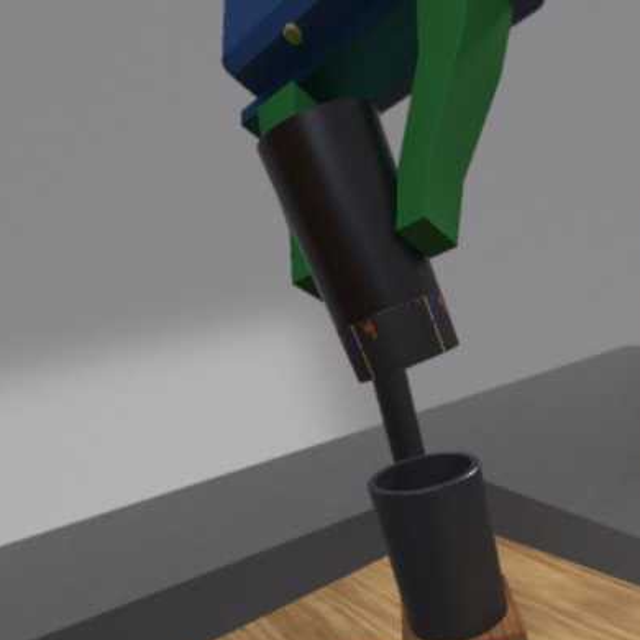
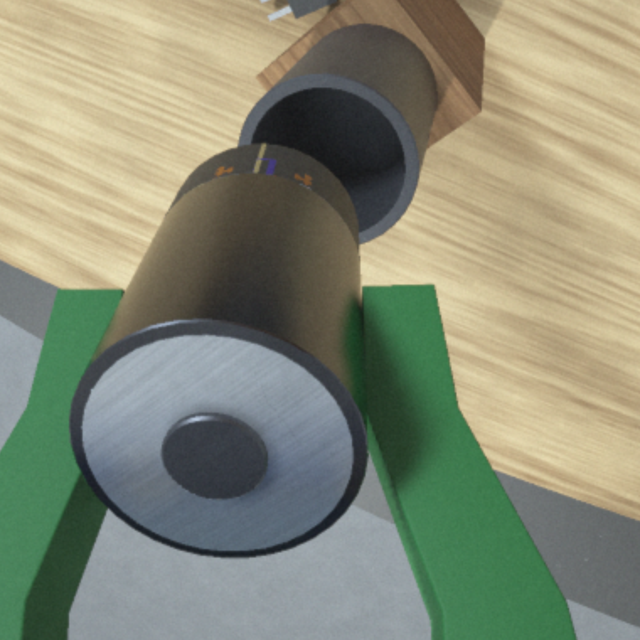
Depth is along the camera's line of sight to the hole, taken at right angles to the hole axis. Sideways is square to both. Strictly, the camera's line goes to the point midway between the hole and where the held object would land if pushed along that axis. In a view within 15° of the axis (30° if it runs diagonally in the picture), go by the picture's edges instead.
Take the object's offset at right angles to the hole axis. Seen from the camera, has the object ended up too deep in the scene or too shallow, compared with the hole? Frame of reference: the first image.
Too shallow
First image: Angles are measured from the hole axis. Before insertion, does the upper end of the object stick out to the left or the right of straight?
left
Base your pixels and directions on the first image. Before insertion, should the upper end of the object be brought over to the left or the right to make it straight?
right
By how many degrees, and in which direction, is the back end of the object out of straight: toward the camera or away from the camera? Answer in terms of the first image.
5°, away from the camera
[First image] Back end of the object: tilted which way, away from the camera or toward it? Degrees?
Away from the camera, 5°
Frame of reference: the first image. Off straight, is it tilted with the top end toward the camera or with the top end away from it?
Top away
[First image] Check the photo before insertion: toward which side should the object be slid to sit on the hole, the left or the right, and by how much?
The left, 3.8 mm
